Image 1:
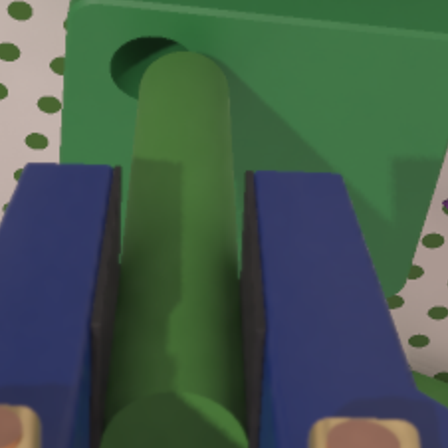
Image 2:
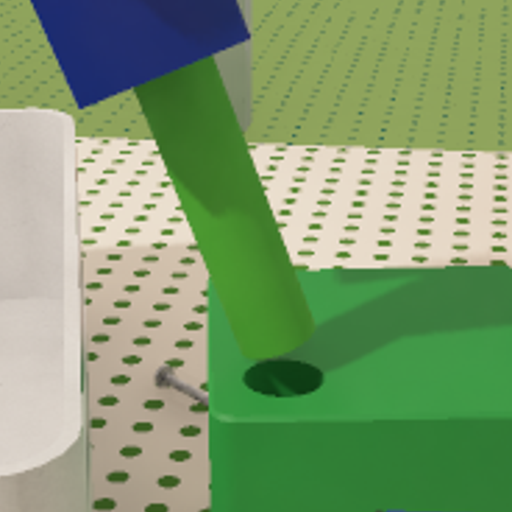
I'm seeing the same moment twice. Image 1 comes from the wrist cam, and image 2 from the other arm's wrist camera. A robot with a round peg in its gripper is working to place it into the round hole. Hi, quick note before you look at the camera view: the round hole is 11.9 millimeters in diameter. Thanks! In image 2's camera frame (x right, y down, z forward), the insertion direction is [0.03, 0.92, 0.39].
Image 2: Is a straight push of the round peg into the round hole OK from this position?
Not yet. Swing the round peg's back end 19.5° right, pivoting on its tip. Move the round peg 1 mm right and 4 mm closer to the camera. Then push it straight in.
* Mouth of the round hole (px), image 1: [154, 70]
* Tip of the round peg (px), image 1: [184, 93]
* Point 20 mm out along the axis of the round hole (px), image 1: [143, 180]
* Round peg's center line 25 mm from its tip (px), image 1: [181, 182]
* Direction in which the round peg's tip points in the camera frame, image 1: [0.01, -0.31, 0.95]
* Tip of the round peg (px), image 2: [278, 337]
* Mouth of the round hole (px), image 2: [283, 377]
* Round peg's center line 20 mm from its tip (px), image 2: [230, 217]
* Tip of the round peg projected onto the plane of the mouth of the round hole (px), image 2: [278, 365]
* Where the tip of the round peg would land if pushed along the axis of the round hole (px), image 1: [185, 70]
